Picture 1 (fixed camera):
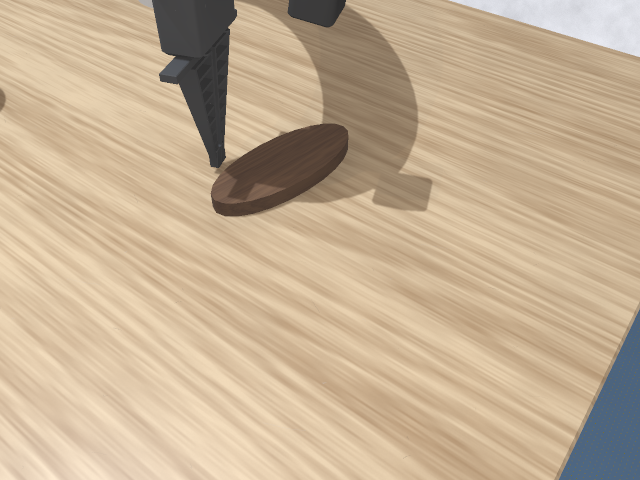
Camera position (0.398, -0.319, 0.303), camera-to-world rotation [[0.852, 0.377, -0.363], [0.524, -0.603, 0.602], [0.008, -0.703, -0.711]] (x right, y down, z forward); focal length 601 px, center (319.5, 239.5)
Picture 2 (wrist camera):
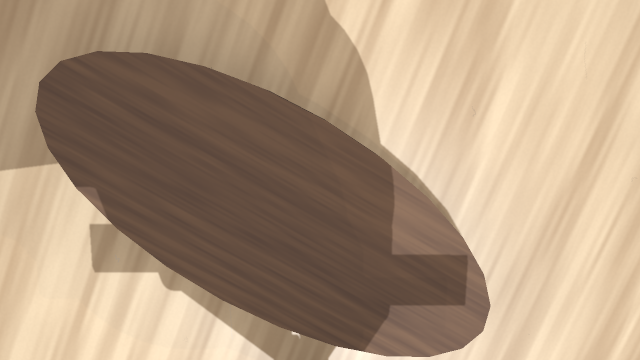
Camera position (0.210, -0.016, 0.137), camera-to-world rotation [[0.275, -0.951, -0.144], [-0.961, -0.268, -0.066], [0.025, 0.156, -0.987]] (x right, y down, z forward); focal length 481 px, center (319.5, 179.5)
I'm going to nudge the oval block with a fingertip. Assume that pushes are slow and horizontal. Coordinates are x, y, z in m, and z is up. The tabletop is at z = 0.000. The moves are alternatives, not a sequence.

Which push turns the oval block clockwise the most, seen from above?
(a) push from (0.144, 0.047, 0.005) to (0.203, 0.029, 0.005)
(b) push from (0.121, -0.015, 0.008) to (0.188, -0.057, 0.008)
(a)

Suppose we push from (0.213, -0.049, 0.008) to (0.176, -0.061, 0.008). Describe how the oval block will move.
It slides, and turns clockwise by about 20° (seen from above).

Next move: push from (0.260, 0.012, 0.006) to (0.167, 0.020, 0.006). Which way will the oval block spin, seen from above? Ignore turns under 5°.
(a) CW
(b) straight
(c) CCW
c
